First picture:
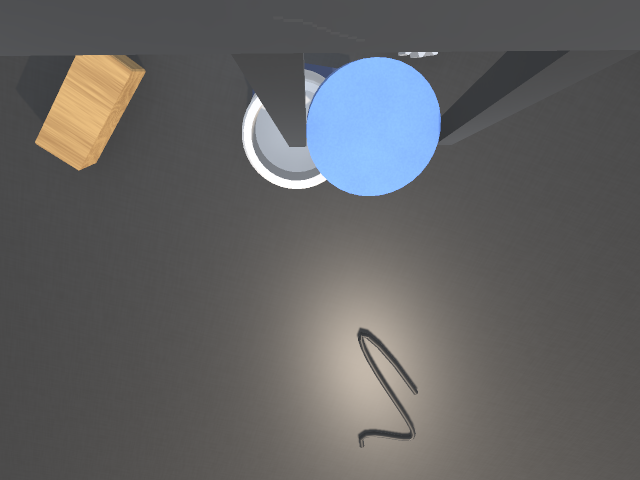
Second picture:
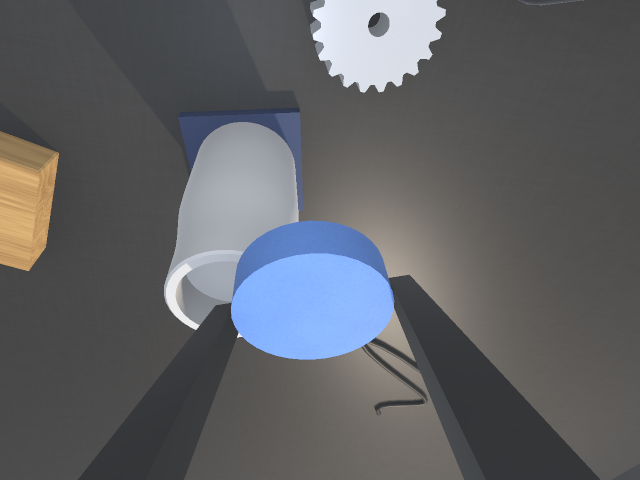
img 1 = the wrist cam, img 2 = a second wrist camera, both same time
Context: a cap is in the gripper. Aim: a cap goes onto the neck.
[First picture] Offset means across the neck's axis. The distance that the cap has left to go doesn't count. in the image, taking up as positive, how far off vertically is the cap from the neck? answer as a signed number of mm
+4.1 mm
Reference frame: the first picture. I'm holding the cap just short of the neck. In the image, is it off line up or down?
up
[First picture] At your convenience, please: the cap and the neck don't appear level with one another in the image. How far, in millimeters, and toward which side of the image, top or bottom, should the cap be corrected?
Toward the bottom, 4.1 mm
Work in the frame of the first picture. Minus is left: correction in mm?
-28.4 mm
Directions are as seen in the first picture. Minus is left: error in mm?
28.4 mm
